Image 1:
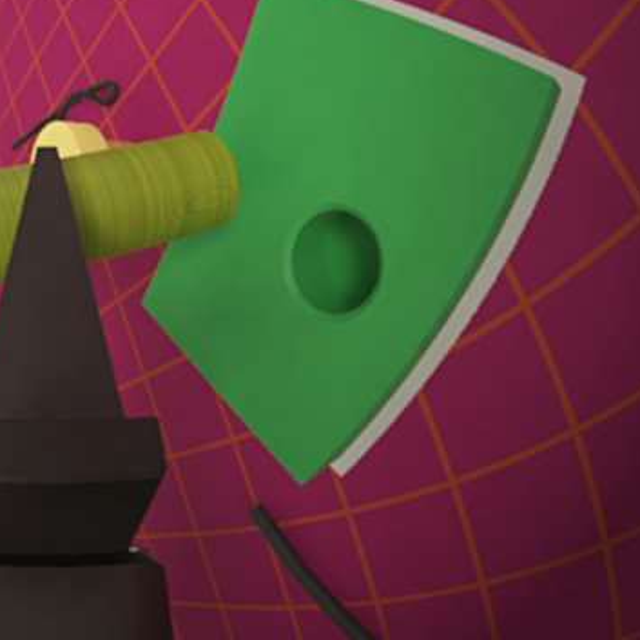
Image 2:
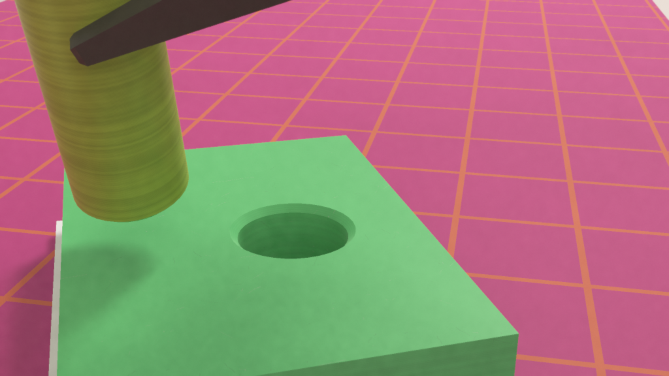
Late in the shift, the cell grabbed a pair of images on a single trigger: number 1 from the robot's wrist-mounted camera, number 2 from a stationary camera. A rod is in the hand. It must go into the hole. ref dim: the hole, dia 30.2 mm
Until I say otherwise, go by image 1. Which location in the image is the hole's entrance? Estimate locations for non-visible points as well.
(330, 263)

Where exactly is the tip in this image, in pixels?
(214, 177)

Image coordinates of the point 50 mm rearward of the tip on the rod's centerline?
(58, 214)

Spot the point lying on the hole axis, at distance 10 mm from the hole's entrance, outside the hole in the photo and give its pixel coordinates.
(312, 268)

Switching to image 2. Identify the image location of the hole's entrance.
(292, 229)

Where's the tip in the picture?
(132, 188)

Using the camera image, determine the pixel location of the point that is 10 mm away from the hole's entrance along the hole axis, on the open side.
(292, 195)

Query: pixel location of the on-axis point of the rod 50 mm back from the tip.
(92, 16)

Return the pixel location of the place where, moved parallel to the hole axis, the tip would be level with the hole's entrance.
(137, 238)

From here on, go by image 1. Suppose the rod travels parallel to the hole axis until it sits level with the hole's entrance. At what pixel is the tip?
(244, 177)

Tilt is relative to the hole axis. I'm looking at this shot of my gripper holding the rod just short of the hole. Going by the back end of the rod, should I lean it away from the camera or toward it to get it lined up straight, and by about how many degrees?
Toward the camera, 15°

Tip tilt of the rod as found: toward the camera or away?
As found, the tip is tilted 15° toward the camera.

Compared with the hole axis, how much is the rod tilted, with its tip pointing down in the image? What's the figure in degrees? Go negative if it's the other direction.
-10

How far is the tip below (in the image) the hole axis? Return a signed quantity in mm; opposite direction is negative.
-29

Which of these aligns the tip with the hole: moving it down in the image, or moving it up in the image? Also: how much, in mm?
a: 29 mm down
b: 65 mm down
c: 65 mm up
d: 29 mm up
a

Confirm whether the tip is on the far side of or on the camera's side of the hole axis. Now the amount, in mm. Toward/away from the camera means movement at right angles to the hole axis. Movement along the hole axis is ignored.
far side, 29 mm

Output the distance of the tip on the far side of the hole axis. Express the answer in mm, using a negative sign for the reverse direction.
+29
